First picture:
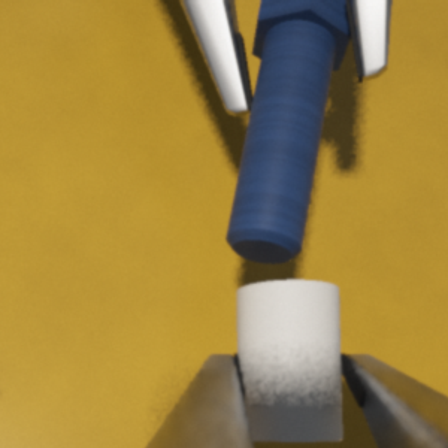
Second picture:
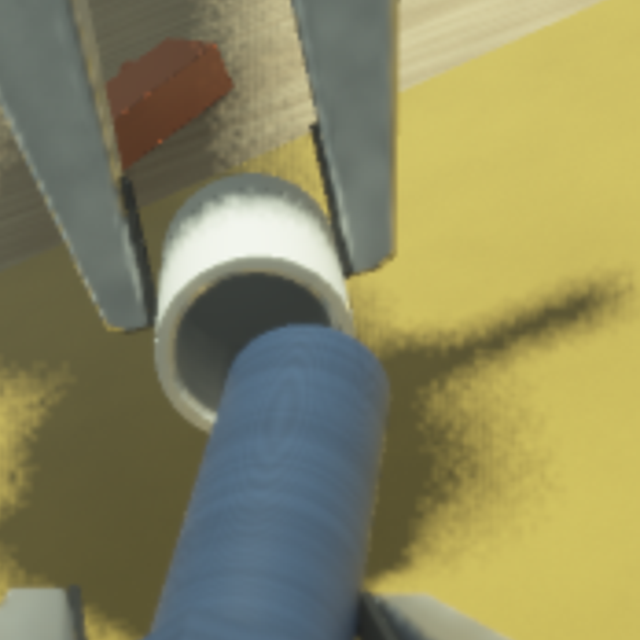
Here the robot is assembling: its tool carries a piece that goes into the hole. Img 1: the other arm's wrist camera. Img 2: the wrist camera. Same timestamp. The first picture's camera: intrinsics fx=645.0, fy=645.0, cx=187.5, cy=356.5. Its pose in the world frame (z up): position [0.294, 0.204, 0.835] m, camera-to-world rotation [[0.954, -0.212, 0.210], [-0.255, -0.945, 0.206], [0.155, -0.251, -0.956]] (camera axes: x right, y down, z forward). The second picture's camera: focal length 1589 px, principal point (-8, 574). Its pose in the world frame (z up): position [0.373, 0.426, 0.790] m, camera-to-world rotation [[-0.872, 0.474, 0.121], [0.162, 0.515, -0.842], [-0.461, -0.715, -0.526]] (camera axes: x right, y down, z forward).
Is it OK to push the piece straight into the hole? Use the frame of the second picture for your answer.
No. Swing the piece's back end 10 deg right and 7 deg to the near side, pivoting on its leading end. Move the piece 6.2 mm left and 1.4 mm to the near side. Then push it straight in.
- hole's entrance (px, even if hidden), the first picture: (287, 291)
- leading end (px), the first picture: (262, 252)
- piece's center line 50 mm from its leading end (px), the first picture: (293, 79)
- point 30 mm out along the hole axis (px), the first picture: (285, 174)
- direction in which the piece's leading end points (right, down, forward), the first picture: [-0.19, 0.96, -0.19]
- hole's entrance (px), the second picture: (254, 351)
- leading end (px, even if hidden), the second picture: (309, 388)
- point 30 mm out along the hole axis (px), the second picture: (261, 452)
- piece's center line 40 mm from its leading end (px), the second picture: (263, 591)
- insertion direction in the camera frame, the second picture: [0.12, -0.49, 0.86]
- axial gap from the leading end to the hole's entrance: 10.5 mm
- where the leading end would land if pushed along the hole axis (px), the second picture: (304, 355)
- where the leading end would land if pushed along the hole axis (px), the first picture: (262, 292)

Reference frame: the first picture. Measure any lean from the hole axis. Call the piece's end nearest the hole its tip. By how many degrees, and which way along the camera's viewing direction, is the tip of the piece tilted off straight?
7° toward the camera

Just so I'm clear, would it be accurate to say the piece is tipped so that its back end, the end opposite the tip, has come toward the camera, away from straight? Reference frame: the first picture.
No
